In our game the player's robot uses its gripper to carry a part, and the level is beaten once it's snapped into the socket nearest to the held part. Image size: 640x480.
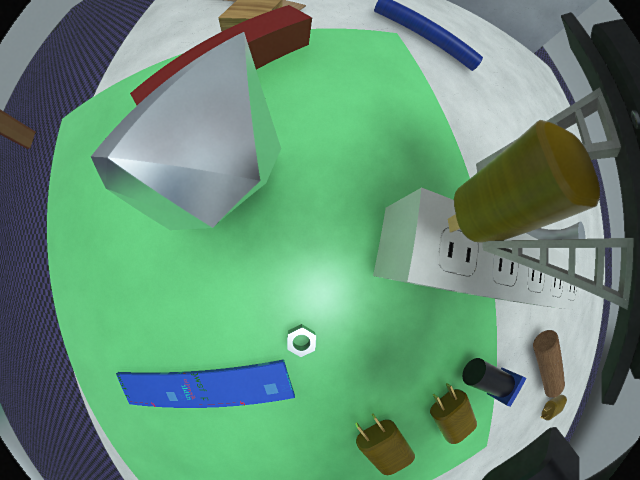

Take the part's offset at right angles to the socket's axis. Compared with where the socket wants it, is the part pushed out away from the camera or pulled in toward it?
Pulled in
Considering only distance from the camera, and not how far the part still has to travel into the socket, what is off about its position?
It is too close to the camera
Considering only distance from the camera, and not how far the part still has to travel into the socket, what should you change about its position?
Move it farther from the camera
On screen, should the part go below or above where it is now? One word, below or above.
below
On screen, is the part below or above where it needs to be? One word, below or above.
above
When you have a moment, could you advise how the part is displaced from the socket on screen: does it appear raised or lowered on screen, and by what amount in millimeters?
Raised, 12.8 mm
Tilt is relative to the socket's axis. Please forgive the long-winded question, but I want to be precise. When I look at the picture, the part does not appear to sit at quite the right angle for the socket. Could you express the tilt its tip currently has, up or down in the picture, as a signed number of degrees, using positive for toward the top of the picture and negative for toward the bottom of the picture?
-7°
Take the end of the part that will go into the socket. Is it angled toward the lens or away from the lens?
Away from the lens
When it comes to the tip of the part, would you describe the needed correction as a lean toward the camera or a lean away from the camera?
Toward
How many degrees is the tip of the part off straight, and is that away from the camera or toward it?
7°, away from the camera
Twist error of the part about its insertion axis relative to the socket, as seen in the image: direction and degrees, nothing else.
counterclockwise 15°
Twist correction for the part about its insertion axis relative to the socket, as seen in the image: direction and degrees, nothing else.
clockwise 15°
